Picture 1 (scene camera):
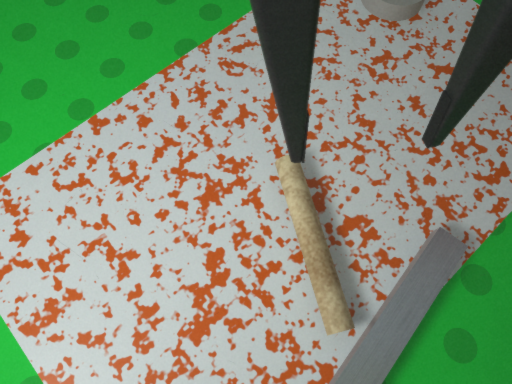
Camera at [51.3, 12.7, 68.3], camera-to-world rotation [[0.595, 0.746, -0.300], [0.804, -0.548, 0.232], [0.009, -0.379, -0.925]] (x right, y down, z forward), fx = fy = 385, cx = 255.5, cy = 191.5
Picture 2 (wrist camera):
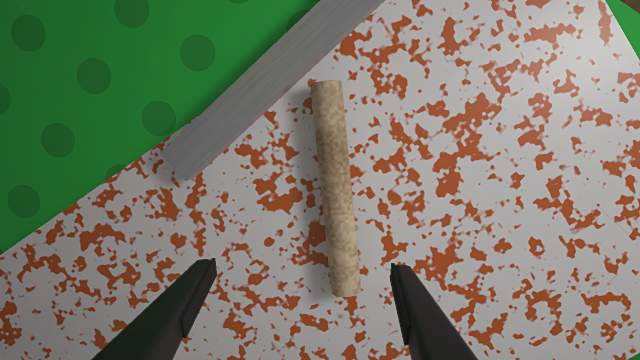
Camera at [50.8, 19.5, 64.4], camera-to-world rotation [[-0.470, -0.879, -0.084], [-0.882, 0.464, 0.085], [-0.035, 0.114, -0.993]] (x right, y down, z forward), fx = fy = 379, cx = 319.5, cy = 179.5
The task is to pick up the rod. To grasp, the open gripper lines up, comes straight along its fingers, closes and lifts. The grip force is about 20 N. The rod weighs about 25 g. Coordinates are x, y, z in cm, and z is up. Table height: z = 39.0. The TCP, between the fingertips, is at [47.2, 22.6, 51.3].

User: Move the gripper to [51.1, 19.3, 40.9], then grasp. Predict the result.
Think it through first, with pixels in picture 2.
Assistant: Open fingertips: [283, 130] and [384, 131]
Their height above the table: 1.9 cm
Way in: clear.
The fingers overlap it by 0.2 cm from their tips.
They meet a corner or a slope.
That's too steep for friction to hold.
Answer: It slips out of the fingers as they lift.

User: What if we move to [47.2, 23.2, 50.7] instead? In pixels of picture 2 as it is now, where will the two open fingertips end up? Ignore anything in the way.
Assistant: [208, 267] and [374, 271]

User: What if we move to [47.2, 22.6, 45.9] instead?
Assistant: [249, 229] and [374, 232]
